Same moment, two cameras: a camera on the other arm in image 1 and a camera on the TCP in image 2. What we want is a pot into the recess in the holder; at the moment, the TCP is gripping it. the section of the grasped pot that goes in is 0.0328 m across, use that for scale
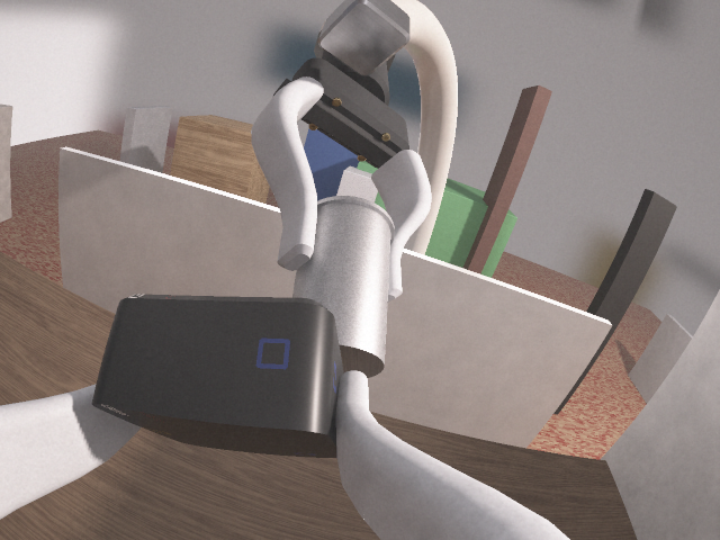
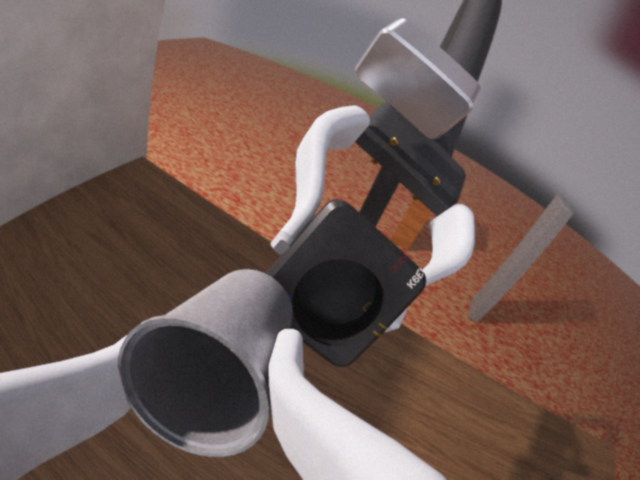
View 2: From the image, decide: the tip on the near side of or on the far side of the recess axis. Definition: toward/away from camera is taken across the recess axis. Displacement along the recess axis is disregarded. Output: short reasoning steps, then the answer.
View 2: tip at (250, 311), recess at (339, 304)
View 1: tip at (333, 364), recess at (239, 347)
Let g be the gap along the axis, d the offset away from view 2's camera, and s the offset to the right in view 2
s ≈ -32.5 mm
In view 2 it looks -1.8 mm out along the axis: 0.33 g + 0.87 d + 0.35 s = -1.8
In view 1 it looks -0.5 mm out along the axis: 0.94 g - 0.34 d + 0.04 s = -0.5
Solving: g = 4.2 mm, d = 9.4 mm
=> far side
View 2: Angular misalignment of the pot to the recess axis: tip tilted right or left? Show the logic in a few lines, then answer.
Tip at (250, 311)
50 mm back along its center line: (199, 378)
If it were straight, that would be at (210, 380)
The difference has a component of 11.1 px left
At about 3.96 px/mm, that's 11.1 / 3.96 = 2.8 mm
Its back end leans asin(2.8 / 50) = 3° that way, so its tip points right
=> right
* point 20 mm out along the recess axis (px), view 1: (249, 285)
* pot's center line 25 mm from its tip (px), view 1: (340, 299)
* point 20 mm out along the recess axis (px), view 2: (341, 324)
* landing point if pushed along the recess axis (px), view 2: (252, 307)
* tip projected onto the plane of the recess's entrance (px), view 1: (333, 377)
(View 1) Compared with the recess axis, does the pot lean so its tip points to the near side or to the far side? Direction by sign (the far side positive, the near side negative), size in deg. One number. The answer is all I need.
-2
